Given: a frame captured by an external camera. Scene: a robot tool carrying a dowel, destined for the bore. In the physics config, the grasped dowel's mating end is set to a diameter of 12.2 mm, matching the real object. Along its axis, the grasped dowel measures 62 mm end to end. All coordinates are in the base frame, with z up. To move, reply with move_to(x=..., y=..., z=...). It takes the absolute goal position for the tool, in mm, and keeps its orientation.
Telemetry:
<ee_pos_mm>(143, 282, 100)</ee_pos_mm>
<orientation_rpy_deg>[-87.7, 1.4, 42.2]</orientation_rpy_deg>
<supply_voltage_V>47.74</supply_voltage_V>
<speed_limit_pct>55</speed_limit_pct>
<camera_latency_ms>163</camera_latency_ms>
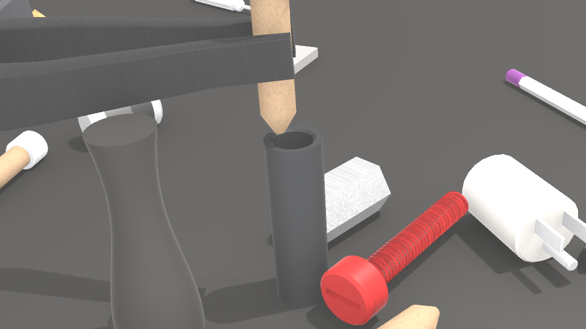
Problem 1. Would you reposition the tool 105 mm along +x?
move_to(x=248, y=282, z=100)
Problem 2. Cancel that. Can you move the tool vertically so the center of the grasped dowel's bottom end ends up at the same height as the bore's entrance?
move_to(x=143, y=282, z=97)
